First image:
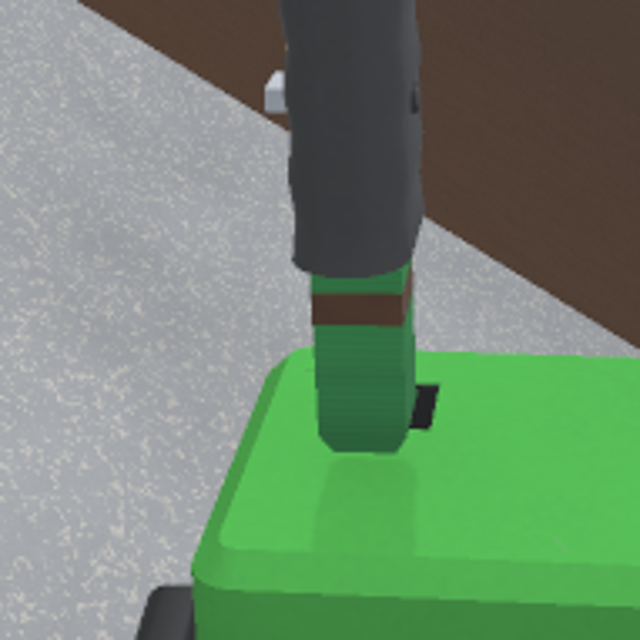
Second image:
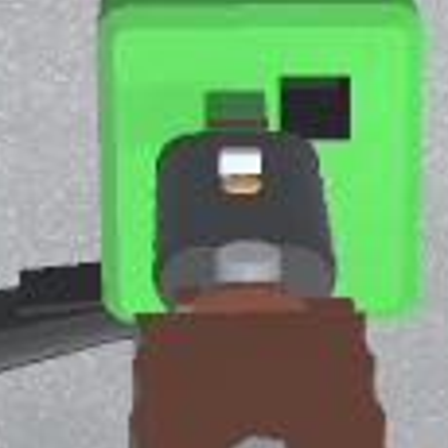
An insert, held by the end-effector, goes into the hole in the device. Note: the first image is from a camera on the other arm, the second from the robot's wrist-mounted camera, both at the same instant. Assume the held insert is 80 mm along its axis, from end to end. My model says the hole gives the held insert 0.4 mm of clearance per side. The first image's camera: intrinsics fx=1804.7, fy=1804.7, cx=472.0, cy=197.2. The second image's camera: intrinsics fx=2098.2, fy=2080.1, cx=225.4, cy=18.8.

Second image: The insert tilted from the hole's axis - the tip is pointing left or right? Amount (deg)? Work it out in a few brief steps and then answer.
Tip at (233, 113)
50 mm back along its center line: (251, 370)
If it were straight, that would be at (249, 378)
The difference has a component of 2.7 px right
At about 15.05 px/mm, that's 2.7 / 15.05 = 0.2 mm
Its back end leans asin(0.2 / 50) = 0° that way
So: 0 deg

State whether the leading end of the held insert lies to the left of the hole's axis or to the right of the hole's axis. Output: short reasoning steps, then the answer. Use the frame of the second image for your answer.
Tip at (233, 113), hole at (315, 108)
Gap along the axis ≈ 1.6 mm
Pushed straight in, it lands at (233, 107)
Its miss has a component of 80.8 px left
Scale that way ≈ 11.13 px/mm
Offset = 80.8 / 11.13 = 7.3 mm
So: Left

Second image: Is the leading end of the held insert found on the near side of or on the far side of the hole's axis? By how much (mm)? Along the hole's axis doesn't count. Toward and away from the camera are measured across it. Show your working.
The second image: tip at (233, 113), hole at (315, 108)
The first image: tip at (369, 437), hole at (387, 404)
Let g be the gap along the axis, d the offset away from the second image's camera, and s the offset to the right in the second image
s ≈ -7.3 mm
In the second image it looks -0.7 mm out along the axis: 0.36 g + 0.93 d + 0.05 s = -0.7
In the first image it looks -2.0 mm out along the axis: 0.88 g - 0.01 d + 0.47 s = -2.0
Solving: g = 1.6 mm, d = -1.0 mm
So: Near side, 1.0 mm

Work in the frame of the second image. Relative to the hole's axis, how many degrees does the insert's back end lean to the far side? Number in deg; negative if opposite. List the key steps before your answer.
If it were straight, the insert would be seen about 21° from end-on
It's seen about 20° from end-on
Its back end leans 21 - 20 = 1° to the near side, so its tip points to the far side
So: -1
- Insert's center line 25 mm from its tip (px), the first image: (353, 51)
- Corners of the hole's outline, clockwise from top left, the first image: (348, 382), (438, 385), (428, 429), (334, 425)
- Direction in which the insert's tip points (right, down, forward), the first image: [0.02, 0.93, 0.36]
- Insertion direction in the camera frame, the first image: [0.00, 0.93, 0.37]
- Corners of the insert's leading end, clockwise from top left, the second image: (212, 94), (255, 93), (255, 133), (212, 134)
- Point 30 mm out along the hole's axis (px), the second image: (337, 245)
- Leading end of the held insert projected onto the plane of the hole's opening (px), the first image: (369, 460)

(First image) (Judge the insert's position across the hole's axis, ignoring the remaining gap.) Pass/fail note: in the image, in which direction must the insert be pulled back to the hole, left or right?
Right

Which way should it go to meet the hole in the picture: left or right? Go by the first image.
Right
